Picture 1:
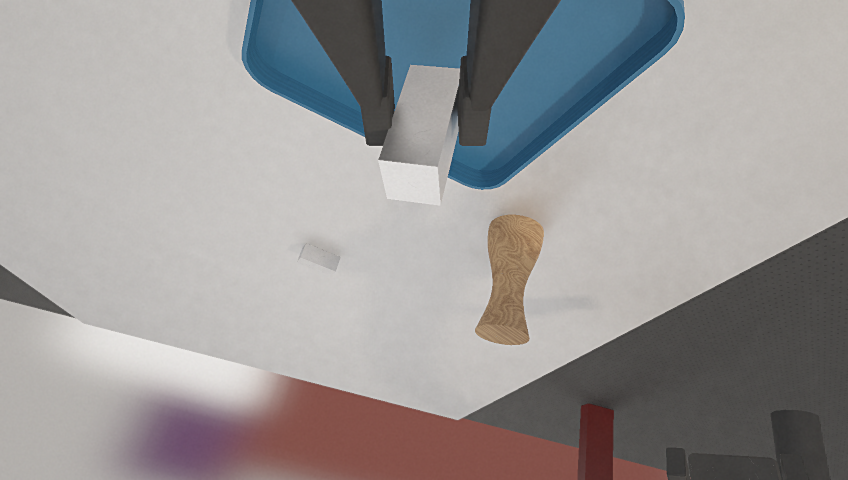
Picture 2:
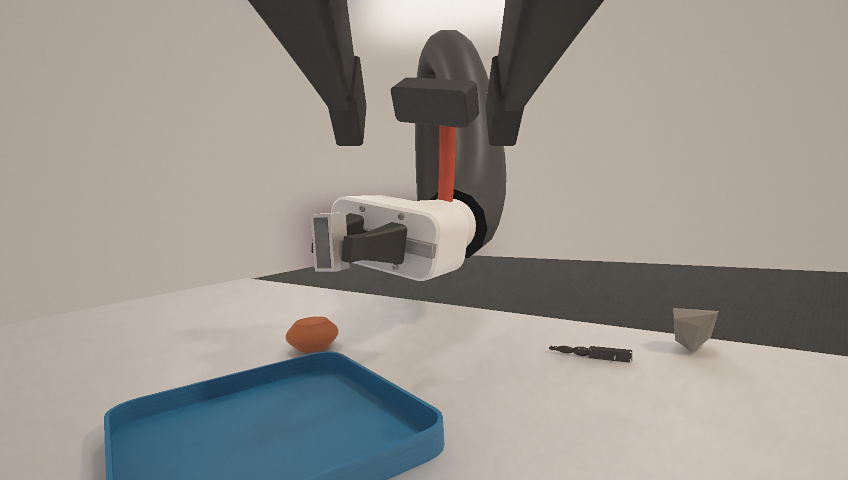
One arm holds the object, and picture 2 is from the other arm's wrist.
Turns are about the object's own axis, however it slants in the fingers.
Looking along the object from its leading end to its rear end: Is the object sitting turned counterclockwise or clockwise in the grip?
counterclockwise
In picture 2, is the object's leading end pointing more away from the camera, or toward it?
toward
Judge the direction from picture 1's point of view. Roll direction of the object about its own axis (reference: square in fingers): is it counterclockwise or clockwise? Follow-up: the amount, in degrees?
12° clockwise
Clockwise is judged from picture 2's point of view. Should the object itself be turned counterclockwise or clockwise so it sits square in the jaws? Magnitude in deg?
12° clockwise
